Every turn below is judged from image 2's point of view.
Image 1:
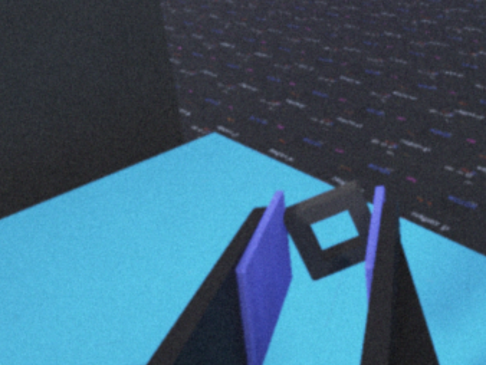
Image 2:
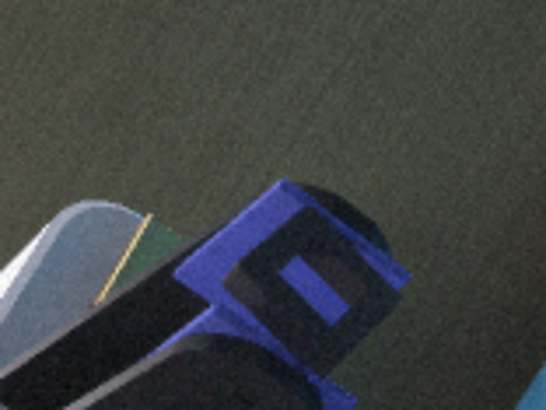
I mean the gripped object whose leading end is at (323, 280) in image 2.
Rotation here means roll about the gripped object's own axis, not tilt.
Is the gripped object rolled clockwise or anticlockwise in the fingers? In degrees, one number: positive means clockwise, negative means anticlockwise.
17
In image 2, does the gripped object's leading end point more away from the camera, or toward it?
toward
